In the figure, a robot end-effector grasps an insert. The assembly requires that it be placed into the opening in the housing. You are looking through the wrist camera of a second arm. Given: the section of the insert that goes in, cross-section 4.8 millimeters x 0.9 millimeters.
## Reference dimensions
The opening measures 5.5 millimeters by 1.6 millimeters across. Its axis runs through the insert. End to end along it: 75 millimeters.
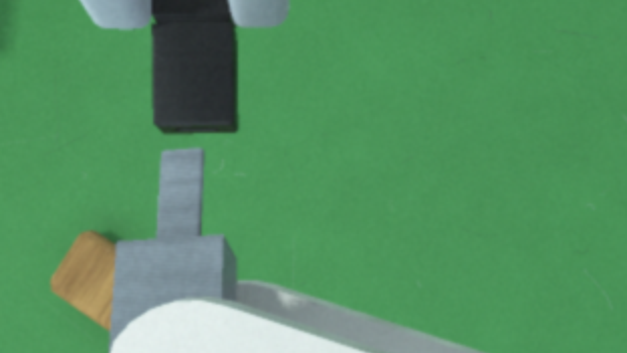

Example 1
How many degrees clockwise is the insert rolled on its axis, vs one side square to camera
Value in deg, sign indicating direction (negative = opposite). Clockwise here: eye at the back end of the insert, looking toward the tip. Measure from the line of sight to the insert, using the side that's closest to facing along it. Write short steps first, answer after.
Across its tip, its midline runs from (161, 152) to (204, 149)
Square to the camera, that would run from (160, 149) to (204, 152)
So it's rolled about 17° counterclockwise
=> -17

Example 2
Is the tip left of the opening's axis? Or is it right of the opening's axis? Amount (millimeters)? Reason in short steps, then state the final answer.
Tip at (183, 151), opening at (196, 129)
Gap along the axis ≈ 6.3 mm
Pushed straight in, it lands at (182, 92)
Its miss has a component of 13.8 px left
Scale that way ≈ 8.58 px/mm
Offset = 13.8 / 8.58 = 1.6 mm
=> 1.6 mm left

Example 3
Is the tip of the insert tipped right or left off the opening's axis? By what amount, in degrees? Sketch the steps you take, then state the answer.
Tip at (183, 151)
10 mm back along its center line: (178, 234)
If it were straight, that would be at (184, 243)
The difference has a component of 5.0 px left
At about 9.52 px/mm, that's 5.0 / 9.52 = 0.5 mm
Its back end leans asin(0.5 / 10) = 3° that way, so its tip points right
=> 3° right

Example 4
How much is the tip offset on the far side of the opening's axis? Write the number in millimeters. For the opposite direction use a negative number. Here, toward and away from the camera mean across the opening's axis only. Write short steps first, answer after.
Tip at (183, 151), opening at (196, 129)
Gap along the axis ≈ 6.3 mm
Pushed straight in, it lands at (182, 92)
Its miss has a component of 36.4 px towards the camera
Scale that way ≈ 1.7 px/mm
Offset = 36.4 / 1.7 = 21.4 mm
=> -21.4

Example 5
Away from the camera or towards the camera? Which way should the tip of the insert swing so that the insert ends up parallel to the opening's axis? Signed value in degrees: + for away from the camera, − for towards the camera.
-20

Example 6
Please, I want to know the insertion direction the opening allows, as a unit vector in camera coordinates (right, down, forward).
[-0.01, -1.00, 0.00]

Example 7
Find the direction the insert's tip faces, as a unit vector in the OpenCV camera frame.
[-0.02, -0.94, 0.35]

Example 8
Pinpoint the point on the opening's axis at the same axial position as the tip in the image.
(197, 179)
